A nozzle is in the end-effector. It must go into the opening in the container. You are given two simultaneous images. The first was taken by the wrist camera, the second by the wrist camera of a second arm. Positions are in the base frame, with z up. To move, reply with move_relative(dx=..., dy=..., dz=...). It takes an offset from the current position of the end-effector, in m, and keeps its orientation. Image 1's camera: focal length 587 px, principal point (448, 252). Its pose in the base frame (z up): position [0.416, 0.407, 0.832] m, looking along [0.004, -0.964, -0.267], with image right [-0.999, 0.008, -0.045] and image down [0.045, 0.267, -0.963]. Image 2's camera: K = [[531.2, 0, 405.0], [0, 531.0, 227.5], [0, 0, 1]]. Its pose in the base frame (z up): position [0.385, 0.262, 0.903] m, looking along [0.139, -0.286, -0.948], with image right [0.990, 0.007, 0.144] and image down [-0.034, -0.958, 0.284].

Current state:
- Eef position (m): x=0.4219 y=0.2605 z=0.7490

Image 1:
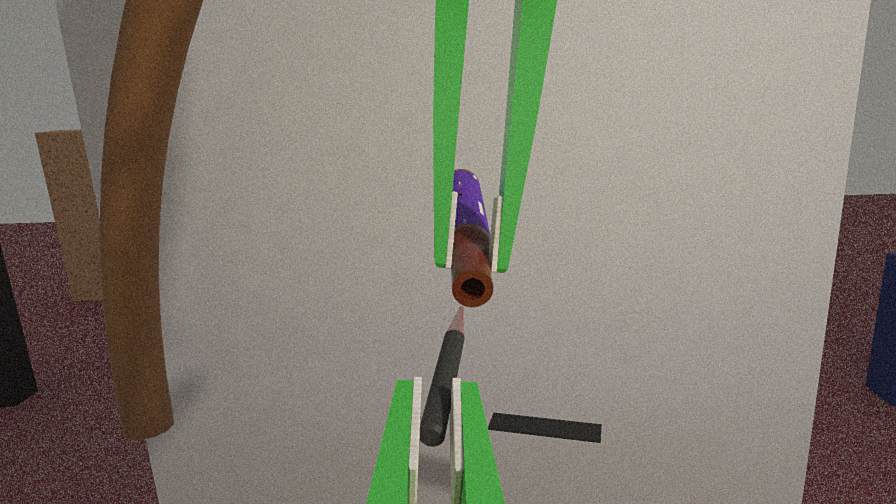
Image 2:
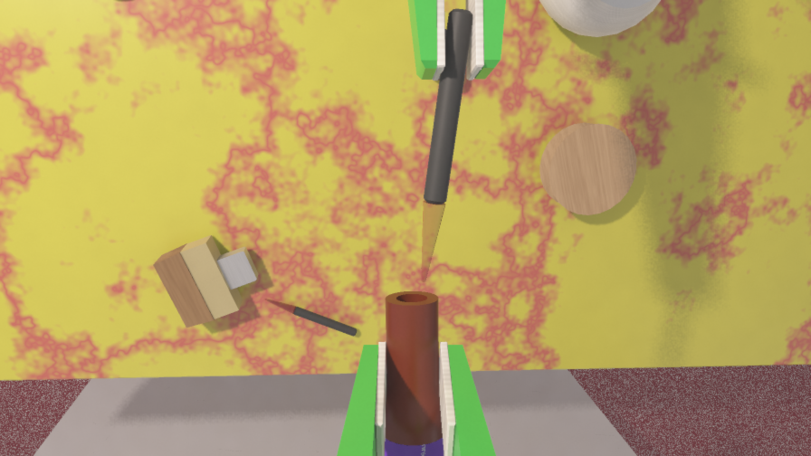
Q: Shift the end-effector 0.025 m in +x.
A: move_relative(dx=0.0250, dy=0.0000, dz=0.0000)
